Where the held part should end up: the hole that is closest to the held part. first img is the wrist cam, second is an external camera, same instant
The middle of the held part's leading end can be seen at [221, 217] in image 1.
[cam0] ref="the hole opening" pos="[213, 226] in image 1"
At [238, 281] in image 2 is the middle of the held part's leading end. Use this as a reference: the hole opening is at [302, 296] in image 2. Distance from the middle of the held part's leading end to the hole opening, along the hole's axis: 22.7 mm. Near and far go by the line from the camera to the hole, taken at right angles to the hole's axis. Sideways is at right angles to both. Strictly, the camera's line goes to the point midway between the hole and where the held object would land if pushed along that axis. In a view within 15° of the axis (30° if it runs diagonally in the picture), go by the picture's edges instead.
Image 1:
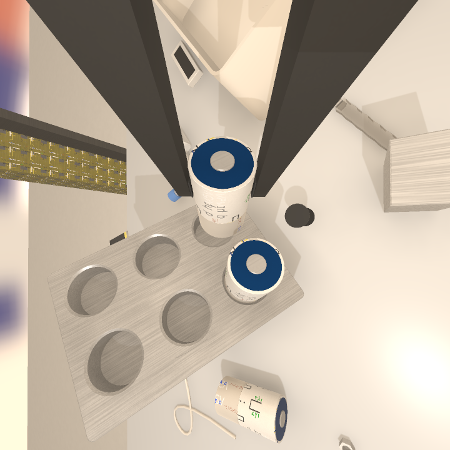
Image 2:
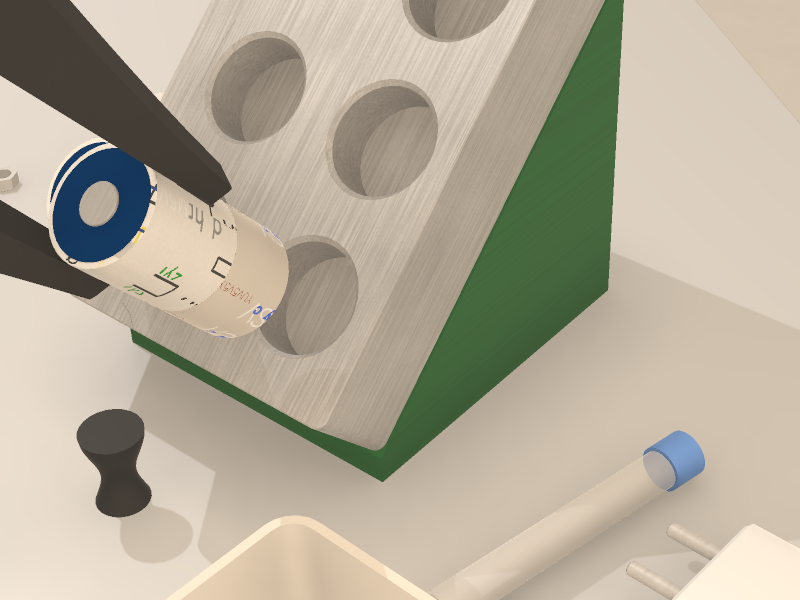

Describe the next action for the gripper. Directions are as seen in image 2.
Tilt the held part's back end 2.2 deg down in the image, pivoting on its leading end. Move the held part 4.0 mm up in the image and 5.7 mm toward the camera. Then push it straight in.
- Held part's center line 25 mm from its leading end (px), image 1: [222, 200]
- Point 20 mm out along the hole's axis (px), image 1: [213, 215]
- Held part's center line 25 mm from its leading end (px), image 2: [186, 252]
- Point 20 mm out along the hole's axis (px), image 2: [265, 277]
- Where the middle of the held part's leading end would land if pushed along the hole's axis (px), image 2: [281, 301]
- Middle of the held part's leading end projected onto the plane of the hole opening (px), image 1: [221, 229]
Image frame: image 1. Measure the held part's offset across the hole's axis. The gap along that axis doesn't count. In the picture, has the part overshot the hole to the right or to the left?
It has overshot to the right.
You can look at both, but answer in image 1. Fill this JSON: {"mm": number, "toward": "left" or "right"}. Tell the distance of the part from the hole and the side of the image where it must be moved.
{"mm": 6.4, "toward": "left"}
